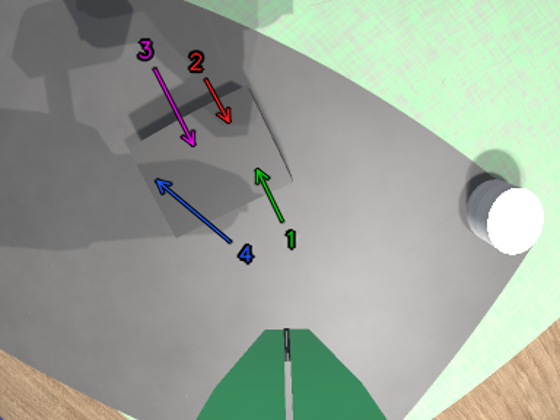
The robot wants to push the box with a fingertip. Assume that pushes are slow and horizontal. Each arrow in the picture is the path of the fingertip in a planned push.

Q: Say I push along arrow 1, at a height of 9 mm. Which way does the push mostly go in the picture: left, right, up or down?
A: up

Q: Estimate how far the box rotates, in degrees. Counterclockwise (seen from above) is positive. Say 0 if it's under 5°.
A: 9
